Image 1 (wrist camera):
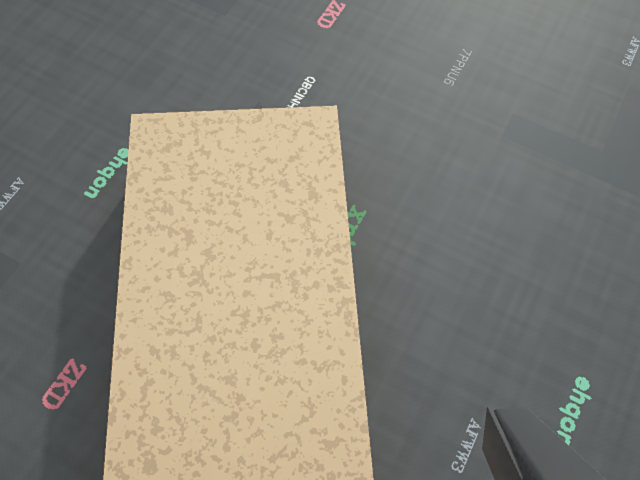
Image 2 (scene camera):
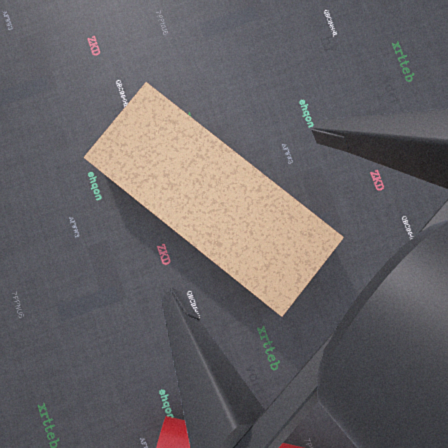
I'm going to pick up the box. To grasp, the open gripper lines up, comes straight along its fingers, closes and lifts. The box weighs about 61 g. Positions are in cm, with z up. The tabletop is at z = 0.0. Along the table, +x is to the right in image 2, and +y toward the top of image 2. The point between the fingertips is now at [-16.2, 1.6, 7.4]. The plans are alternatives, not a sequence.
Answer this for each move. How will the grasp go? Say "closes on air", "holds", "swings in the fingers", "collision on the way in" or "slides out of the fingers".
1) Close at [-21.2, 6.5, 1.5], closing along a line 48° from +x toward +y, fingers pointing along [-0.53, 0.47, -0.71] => holds
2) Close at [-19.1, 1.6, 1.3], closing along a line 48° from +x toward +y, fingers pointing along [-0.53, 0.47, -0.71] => collision on the way in
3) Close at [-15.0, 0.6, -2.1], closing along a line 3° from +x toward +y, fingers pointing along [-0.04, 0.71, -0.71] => collision on the way in
